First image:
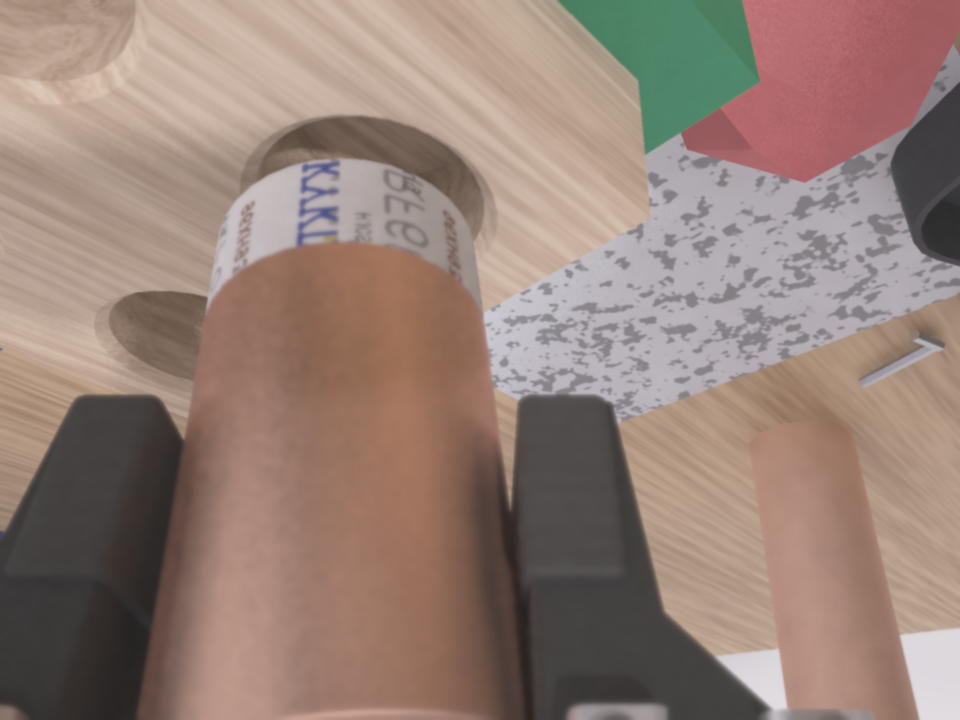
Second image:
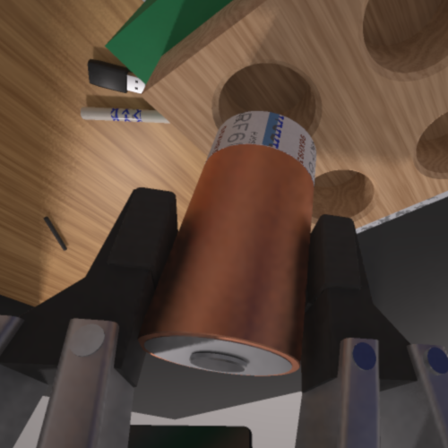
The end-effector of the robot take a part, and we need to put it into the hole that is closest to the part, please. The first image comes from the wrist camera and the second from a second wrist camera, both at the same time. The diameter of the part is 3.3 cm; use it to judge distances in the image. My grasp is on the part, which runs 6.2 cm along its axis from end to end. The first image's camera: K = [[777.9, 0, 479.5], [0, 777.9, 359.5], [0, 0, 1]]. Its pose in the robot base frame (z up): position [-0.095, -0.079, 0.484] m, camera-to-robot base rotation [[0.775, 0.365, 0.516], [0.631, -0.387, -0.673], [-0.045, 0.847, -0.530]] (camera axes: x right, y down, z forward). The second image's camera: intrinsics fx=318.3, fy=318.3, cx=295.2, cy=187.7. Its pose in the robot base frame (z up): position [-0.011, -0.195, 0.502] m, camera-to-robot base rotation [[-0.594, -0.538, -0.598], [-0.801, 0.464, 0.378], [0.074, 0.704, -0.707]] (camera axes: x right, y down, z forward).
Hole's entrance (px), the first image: (370, 216)
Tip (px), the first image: (349, 261)
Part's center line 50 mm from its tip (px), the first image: (345, 641)
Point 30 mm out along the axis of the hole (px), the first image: (341, 393)
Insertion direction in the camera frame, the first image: [0.05, -0.85, 0.53]
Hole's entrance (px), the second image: (267, 113)
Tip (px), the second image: (265, 152)
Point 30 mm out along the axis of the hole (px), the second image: (269, 171)
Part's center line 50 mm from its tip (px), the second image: (231, 304)
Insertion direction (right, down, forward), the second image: [-0.07, -0.70, 0.71]
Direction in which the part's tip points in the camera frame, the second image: [0.10, -0.76, 0.64]
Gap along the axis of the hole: 13.6 mm
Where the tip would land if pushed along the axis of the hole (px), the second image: (265, 128)
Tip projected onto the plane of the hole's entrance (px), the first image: (362, 186)
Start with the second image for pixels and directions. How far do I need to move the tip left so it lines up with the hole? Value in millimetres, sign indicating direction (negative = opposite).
-0.9
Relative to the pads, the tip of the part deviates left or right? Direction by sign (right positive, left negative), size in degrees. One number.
5.6
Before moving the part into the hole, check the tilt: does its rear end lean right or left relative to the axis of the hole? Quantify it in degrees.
Left, 9.4°
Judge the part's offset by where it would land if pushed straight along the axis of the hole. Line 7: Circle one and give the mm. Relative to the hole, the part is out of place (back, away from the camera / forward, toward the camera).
Back, away from the camera, 6.1 mm
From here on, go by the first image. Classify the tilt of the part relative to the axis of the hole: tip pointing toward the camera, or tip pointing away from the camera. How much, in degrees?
Away, 8.9°
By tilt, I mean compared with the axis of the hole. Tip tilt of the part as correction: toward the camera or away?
As correction, the tip should be tilted 8.9° toward the camera.
